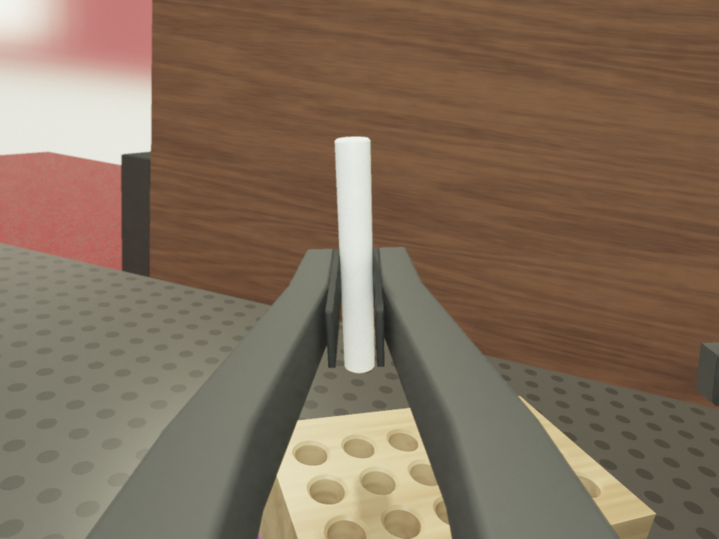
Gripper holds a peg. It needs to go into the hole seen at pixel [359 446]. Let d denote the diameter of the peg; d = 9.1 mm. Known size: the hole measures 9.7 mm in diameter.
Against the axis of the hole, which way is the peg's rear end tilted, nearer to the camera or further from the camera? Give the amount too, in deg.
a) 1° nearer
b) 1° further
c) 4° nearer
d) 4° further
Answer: c
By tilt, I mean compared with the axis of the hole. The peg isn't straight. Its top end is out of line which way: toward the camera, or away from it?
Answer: toward
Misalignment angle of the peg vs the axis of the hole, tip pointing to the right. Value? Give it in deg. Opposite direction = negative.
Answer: 9
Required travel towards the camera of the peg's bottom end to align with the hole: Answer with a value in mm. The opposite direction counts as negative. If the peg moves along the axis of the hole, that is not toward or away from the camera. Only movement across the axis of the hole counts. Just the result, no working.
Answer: 5.0
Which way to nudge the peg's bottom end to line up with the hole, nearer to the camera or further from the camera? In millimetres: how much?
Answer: nearer, 5.0 mm
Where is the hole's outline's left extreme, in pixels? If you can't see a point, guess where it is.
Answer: [343, 443]
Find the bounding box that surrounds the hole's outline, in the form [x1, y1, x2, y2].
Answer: [343, 436, 375, 456]
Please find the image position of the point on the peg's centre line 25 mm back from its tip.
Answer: [357, 289]
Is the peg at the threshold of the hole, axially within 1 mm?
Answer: no
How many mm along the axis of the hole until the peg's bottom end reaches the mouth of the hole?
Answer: 24.6 mm
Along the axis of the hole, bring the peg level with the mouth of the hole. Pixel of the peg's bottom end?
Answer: [349, 434]
